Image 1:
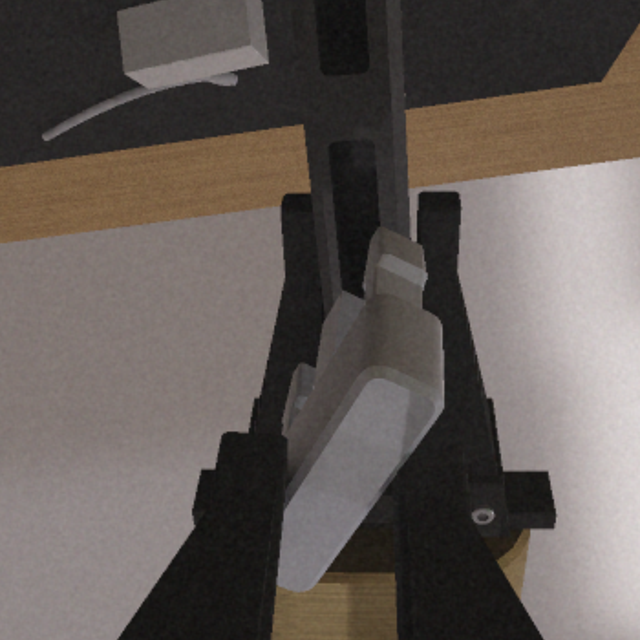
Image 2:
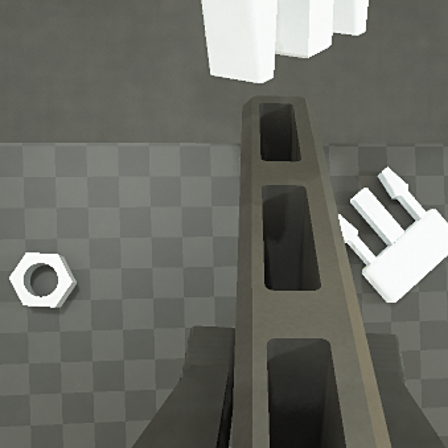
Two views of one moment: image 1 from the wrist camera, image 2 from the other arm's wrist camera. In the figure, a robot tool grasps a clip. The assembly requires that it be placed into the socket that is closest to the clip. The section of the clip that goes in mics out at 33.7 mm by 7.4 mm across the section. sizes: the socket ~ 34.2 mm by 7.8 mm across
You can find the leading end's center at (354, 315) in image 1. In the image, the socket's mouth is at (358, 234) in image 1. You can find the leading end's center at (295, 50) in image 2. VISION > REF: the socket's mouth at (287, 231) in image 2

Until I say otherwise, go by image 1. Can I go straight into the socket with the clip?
Not yet. Turn the clip 31 degrees anticlockwise, as seen from its rear end. Then push it straight in.

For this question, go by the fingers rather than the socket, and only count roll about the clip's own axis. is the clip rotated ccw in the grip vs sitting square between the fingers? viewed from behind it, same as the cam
no
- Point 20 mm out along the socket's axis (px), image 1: (355, 291)
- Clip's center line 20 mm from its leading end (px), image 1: (345, 391)
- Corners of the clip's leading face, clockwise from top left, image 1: (379, 224), (424, 246), (332, 394), (291, 376)
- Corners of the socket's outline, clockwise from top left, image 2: (261, 184), (305, 185), (322, 290), (264, 290)
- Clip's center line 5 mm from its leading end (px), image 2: (296, 10)
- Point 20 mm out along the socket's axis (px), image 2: (293, 103)
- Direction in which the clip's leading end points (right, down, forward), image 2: [0.00, 0.82, 0.58]
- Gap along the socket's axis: 0.0271 m
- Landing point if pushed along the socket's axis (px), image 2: (287, 231)
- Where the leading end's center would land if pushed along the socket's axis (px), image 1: (358, 234)

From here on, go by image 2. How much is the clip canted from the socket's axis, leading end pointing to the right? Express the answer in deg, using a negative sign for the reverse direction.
+2

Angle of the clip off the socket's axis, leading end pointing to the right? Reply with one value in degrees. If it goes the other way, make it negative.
+2
